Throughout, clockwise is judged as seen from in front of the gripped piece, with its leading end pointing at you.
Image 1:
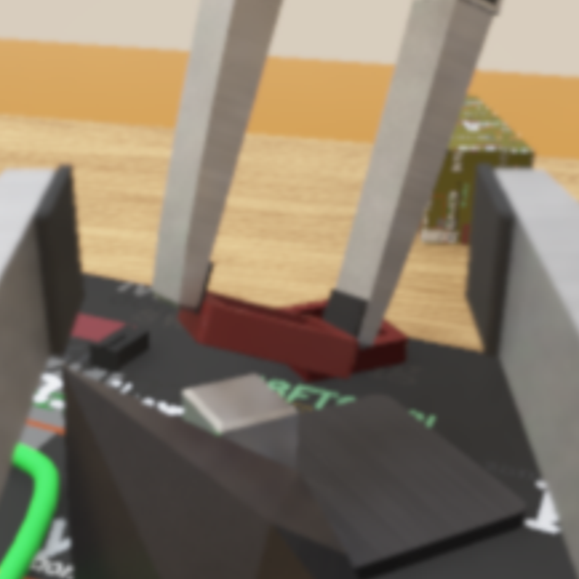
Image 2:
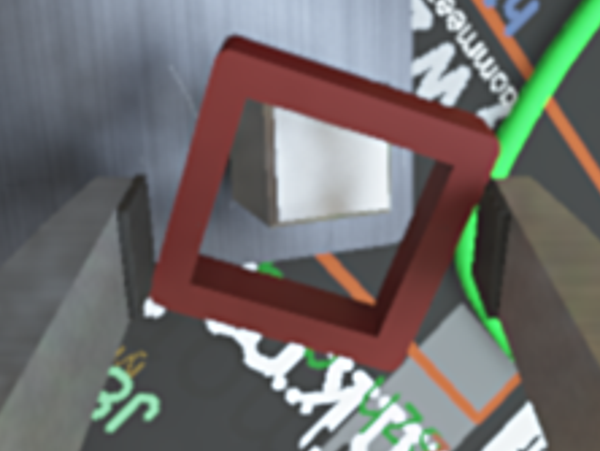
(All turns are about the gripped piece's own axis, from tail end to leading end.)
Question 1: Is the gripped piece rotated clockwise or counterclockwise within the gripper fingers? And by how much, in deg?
Counterclockwise, 19 degrees
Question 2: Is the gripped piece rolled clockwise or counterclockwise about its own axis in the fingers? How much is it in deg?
Counterclockwise, 19 degrees
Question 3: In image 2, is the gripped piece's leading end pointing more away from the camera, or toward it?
Away
